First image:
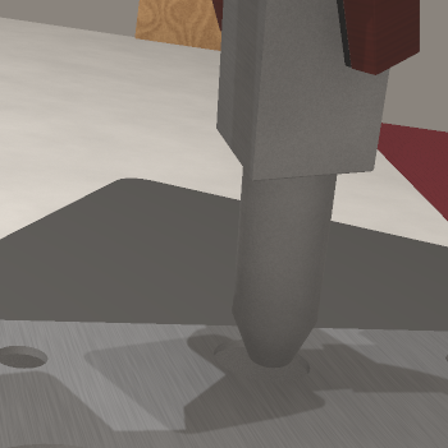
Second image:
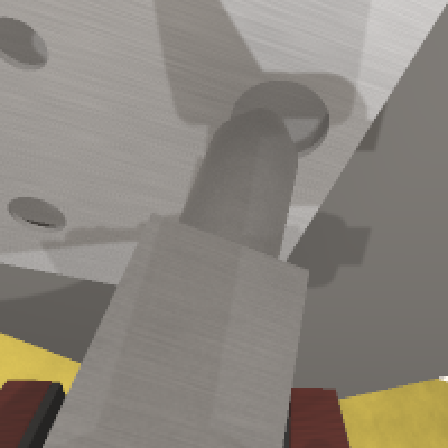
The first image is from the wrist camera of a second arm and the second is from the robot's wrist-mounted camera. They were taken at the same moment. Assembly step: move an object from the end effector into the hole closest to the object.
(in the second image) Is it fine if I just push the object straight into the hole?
Not yet. Tilt the object's tail end 7° to the right and 12° away from the viewer, pivoting on its tip. Move the object 4.9 mm to the right. Then slide it straight in.
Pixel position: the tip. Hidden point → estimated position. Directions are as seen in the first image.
(270, 354)
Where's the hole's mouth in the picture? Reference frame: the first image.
(262, 360)
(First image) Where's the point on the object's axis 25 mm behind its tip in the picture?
(278, 278)
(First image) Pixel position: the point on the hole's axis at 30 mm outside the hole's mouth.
(280, 262)
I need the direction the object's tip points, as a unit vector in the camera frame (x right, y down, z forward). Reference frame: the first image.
[-0.04, 0.83, 0.56]
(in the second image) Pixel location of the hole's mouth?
(280, 124)
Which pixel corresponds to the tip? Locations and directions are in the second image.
(262, 130)
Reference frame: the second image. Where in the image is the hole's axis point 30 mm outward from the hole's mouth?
(276, 206)
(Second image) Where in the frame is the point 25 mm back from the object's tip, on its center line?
(246, 183)
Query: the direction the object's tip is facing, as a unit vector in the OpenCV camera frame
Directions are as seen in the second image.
[0.14, -0.77, 0.62]
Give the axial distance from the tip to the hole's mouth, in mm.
4.3
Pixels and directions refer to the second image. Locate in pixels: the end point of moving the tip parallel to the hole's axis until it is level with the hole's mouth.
(263, 119)
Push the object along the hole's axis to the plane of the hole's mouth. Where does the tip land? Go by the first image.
(268, 367)
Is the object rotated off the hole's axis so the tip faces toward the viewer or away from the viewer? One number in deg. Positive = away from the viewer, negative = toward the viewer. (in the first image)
13
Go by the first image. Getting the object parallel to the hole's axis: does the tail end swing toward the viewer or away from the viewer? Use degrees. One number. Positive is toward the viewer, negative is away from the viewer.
-13
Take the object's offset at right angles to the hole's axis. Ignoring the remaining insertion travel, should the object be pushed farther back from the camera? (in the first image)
Yes.
